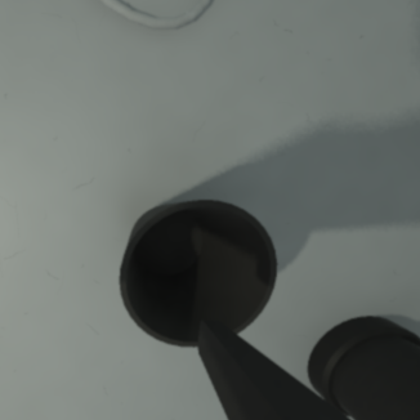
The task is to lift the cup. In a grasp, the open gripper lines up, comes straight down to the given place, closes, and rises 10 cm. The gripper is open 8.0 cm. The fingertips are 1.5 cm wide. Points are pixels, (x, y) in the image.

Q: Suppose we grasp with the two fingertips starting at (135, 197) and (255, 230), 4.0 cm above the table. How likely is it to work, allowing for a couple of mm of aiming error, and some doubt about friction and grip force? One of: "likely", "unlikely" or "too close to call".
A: too close to call
